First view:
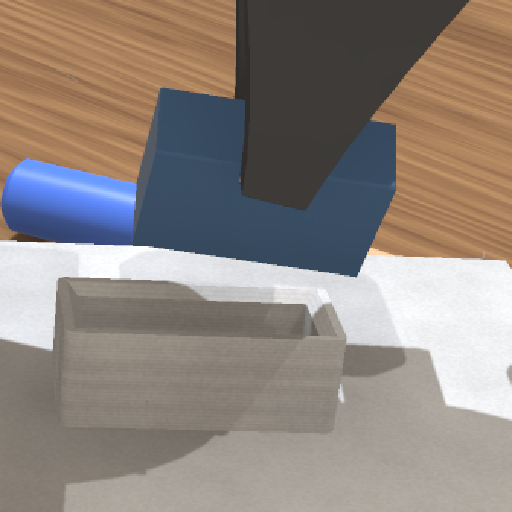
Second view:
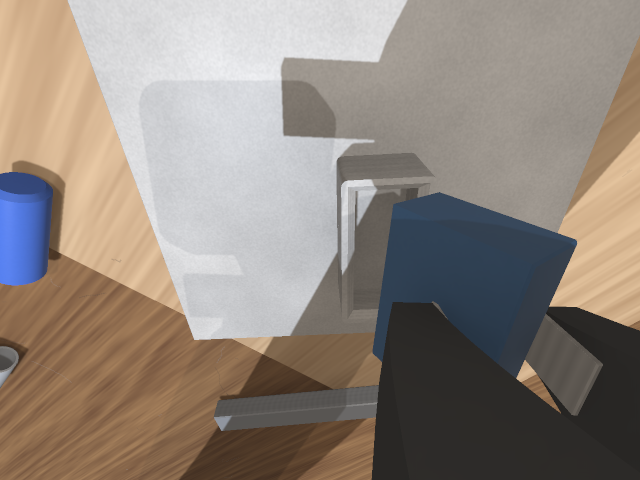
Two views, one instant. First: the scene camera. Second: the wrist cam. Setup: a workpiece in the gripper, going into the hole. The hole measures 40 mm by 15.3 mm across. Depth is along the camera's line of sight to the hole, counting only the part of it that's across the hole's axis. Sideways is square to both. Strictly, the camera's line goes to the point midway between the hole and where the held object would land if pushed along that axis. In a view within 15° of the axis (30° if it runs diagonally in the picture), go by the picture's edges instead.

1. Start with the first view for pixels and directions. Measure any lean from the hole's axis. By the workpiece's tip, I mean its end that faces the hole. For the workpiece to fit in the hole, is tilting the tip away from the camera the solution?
No
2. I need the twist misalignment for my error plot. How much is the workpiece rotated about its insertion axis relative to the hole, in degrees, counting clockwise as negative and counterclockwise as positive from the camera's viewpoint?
-6°
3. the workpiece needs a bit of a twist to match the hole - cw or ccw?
ccw
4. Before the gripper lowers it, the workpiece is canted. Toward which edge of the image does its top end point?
Right
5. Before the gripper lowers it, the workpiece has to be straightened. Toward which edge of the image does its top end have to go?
Left
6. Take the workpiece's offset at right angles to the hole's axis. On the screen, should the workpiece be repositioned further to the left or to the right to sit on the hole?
It should be repositioned further to the left.
